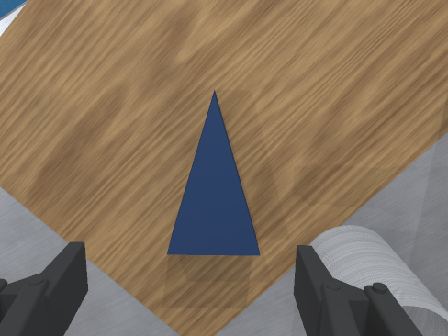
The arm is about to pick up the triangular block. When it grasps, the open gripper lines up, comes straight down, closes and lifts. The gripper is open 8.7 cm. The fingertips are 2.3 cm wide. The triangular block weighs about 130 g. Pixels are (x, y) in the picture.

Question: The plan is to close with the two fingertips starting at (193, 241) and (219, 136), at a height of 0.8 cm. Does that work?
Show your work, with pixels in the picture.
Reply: Way in: a finger hits the triangular block at (229, 147).
Answer: No.
